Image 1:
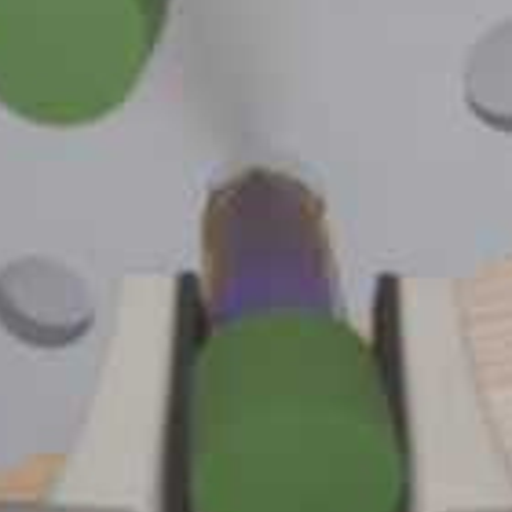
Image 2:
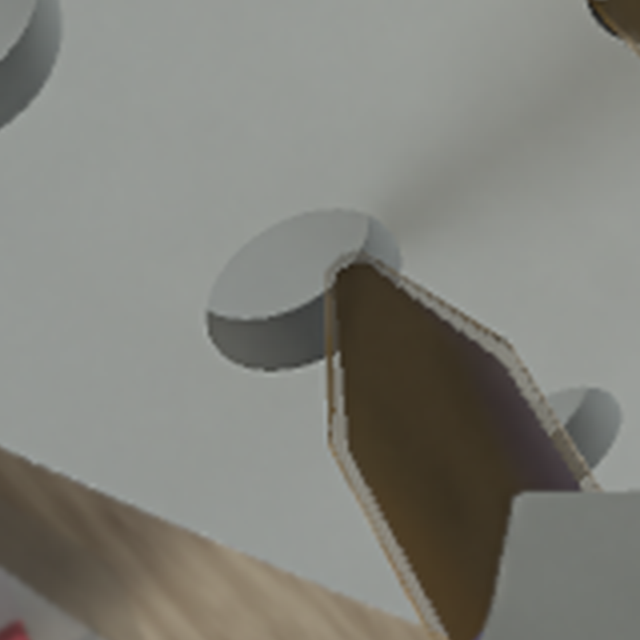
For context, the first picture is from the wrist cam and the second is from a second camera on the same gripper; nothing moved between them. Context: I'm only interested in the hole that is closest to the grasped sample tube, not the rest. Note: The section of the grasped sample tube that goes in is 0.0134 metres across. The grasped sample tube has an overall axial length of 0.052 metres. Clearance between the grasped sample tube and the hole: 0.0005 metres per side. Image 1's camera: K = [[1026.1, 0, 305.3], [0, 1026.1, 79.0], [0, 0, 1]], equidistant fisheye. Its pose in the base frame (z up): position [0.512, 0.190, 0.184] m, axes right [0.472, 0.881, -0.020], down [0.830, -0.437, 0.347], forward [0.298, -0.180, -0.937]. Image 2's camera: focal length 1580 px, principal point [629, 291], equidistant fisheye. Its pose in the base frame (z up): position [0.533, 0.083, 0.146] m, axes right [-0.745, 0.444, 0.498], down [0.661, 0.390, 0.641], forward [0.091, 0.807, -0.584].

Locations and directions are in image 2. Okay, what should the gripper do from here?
Tilt the grasped sample tube's rear end 6.6 degrees towards the camera, pivoting on its tip. Shift the grasped sample tube 3.4 mm left. Then guide it straight in.
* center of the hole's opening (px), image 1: [266, 200]
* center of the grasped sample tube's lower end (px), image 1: [256, 177]
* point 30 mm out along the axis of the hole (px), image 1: [249, 344]
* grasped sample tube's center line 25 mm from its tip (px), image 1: [271, 291]
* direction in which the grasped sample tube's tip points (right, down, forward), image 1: [-0.10, -0.35, 0.93]
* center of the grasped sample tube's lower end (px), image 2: [348, 268]
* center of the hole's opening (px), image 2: [305, 293]
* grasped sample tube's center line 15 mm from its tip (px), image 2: [445, 439]
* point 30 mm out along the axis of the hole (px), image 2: [507, 634]
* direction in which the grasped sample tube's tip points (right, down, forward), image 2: [-0.49, -0.72, 0.49]
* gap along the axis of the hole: 0.5 mm
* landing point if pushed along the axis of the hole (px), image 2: [345, 263]
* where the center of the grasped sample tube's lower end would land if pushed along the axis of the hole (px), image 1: [257, 175]
